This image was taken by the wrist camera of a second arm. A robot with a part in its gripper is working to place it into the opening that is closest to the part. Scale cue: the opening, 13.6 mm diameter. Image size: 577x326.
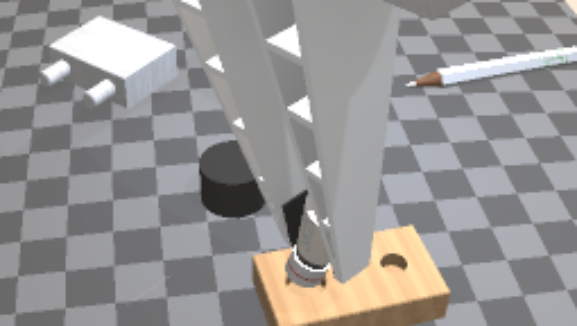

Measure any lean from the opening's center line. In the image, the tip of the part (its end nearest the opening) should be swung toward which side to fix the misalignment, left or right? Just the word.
right
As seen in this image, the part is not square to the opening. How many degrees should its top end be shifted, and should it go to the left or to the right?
18 degrees, to the left
